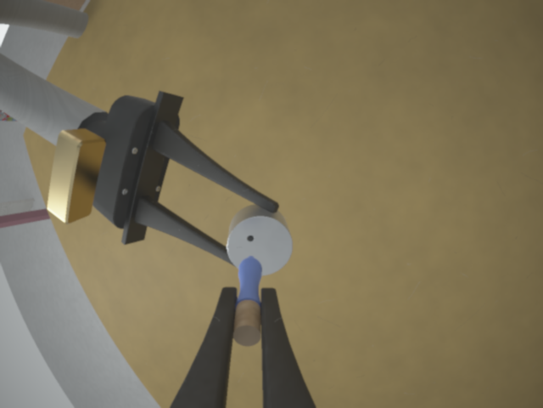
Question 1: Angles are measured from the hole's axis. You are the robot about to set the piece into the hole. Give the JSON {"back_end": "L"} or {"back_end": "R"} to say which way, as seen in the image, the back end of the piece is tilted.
{"back_end": "L"}

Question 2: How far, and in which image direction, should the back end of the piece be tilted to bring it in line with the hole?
2° to the right

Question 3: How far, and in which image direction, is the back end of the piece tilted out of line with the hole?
2° to the left

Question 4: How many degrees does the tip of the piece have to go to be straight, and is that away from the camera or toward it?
3°, toward the camera

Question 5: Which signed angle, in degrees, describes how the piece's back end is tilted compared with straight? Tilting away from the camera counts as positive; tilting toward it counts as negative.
-3°

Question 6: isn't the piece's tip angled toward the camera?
no

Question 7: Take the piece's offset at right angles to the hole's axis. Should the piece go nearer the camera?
No

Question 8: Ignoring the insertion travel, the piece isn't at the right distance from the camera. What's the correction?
Move it farther from the camera.
